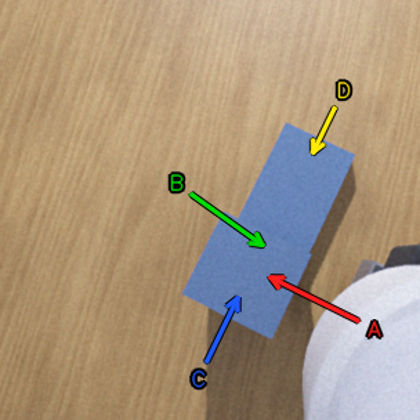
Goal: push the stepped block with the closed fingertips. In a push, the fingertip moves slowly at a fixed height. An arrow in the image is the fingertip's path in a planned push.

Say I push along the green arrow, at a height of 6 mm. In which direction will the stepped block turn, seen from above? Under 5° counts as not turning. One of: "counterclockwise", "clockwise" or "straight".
straight
